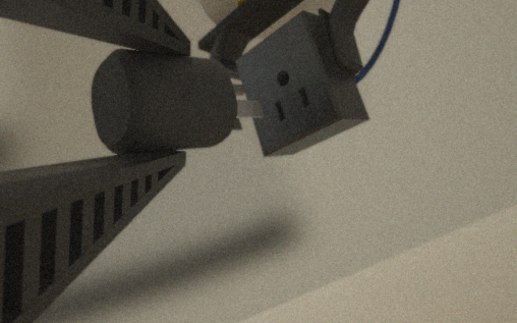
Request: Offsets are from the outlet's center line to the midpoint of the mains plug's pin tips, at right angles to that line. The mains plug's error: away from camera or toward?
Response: Away from the camera.

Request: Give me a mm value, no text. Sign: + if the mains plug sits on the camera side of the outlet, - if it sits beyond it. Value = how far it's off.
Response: -10.3

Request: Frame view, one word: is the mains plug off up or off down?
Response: down

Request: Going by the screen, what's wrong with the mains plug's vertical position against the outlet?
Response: It's low
